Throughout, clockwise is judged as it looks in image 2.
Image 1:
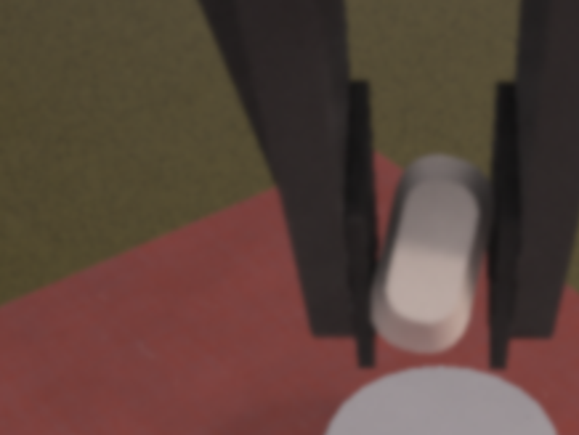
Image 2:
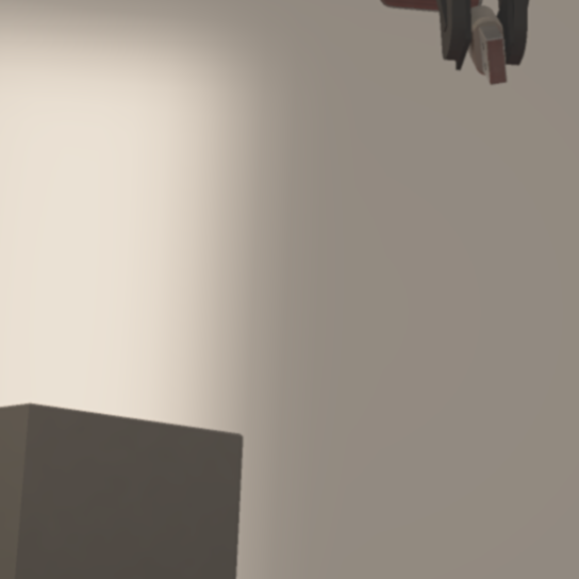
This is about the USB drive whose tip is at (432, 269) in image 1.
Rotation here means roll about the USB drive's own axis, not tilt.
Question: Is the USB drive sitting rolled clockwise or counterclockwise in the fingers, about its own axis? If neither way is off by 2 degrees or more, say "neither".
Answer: counterclockwise
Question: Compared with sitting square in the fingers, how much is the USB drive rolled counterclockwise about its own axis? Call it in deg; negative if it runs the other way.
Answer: 14
